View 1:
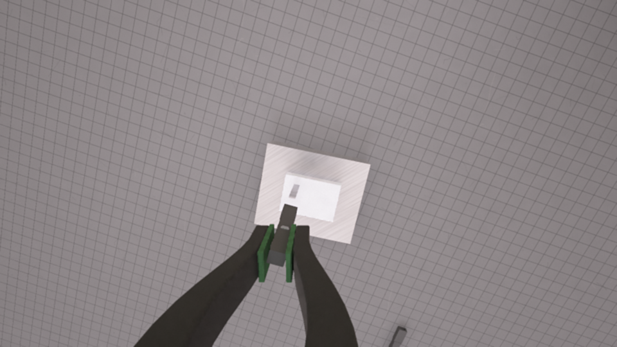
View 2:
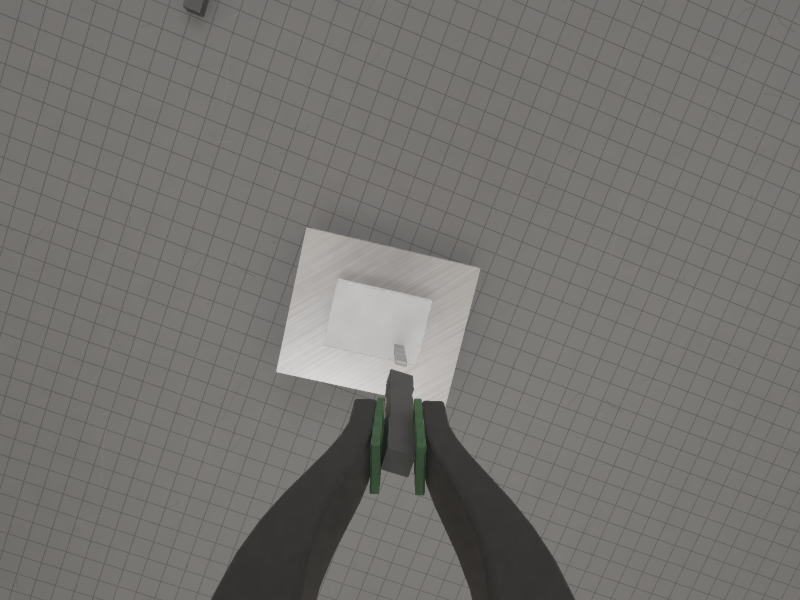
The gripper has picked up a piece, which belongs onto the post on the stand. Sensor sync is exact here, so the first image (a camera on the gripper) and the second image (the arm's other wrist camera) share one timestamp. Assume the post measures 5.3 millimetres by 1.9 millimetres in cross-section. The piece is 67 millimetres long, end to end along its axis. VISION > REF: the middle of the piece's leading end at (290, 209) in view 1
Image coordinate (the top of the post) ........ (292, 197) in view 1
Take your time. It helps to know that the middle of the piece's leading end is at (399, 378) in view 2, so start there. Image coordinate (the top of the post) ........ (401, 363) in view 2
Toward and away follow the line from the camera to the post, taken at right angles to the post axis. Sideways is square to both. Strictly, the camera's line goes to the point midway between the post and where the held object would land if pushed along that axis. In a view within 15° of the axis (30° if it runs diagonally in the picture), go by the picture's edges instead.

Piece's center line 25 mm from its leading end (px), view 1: (286, 222)
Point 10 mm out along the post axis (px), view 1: (290, 201)
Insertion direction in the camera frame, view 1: [0.06, -0.22, 0.97]
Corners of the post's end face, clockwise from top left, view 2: (396, 360), (407, 362), (406, 366), (395, 364)
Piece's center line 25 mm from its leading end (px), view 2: (399, 402)
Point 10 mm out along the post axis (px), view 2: (402, 369)
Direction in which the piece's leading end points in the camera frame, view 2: [0.01, -0.16, 0.99]
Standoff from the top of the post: 24.7 mm
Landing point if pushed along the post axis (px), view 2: (397, 362)
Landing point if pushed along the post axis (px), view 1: (294, 197)
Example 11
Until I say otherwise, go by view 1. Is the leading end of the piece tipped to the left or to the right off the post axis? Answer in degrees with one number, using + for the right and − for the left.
-1.4
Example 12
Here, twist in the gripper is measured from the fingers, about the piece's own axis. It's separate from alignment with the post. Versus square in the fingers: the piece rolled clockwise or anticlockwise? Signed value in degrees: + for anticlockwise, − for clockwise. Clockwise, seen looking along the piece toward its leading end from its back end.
-16.3
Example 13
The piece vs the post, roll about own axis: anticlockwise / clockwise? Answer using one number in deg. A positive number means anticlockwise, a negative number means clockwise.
-4.5
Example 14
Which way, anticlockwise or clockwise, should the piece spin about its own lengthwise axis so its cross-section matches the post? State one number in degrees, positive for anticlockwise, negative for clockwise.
4.5
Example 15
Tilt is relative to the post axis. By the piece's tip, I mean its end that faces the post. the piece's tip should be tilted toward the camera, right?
yes
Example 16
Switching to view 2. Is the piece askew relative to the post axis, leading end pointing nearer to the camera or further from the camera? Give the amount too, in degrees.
1.7° nearer
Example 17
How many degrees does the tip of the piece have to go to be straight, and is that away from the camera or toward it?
1.7°, away from the camera
